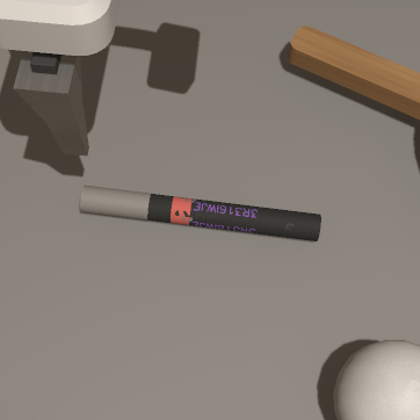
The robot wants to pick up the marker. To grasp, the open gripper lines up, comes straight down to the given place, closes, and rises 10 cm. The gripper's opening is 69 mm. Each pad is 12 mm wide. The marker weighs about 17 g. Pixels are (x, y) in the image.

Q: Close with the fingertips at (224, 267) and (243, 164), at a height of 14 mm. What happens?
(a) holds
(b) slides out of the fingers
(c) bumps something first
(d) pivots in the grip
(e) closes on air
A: b
